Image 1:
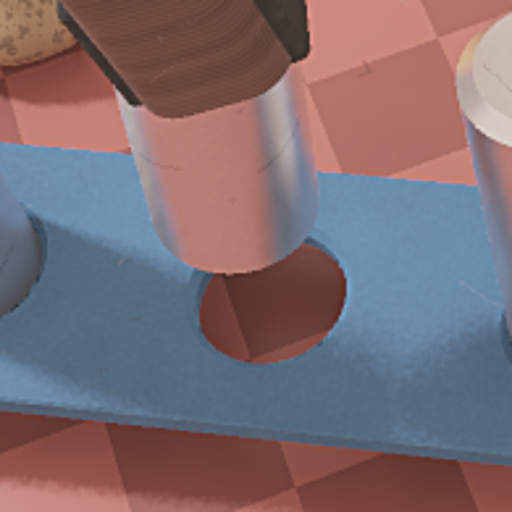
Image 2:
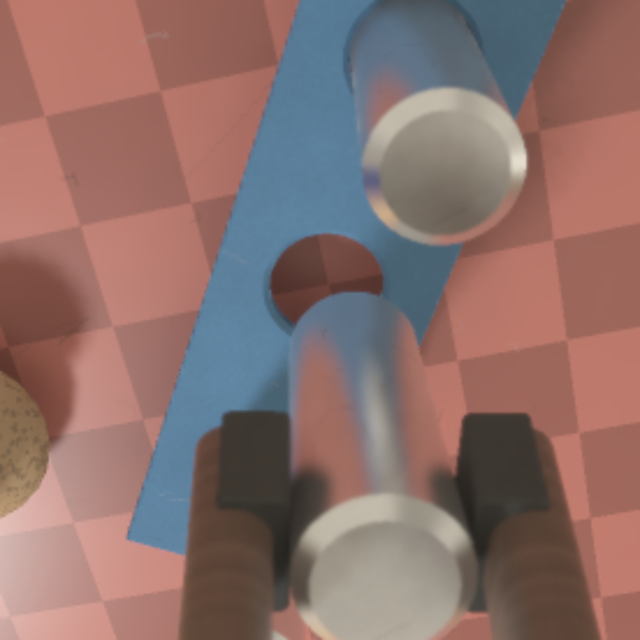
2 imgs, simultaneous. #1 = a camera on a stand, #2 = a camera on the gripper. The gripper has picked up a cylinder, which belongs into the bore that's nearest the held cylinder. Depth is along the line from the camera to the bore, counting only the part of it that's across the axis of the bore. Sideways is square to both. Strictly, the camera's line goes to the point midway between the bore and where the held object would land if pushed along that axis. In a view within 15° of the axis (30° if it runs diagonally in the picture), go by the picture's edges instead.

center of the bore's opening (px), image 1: (269,292)
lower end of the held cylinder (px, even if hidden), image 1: (237,211)
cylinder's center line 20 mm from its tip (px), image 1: (216,112)
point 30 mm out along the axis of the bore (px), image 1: (214,161)
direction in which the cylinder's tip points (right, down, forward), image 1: [-0.06, 0.54, 0.84]
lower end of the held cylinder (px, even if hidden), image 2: (352,347)
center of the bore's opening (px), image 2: (326,289)
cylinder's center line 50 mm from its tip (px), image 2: (373,499)
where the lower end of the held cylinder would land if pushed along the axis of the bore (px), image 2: (348,283)
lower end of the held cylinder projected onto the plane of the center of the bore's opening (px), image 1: (280,314)
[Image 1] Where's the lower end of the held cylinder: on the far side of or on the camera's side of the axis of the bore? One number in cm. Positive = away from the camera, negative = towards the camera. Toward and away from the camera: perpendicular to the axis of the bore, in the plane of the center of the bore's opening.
-0.4
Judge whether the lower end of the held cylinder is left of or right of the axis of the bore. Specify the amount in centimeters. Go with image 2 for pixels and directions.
right, 0.4 cm
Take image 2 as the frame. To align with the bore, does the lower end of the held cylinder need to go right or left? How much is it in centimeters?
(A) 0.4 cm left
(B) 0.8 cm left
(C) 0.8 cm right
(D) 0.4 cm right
A
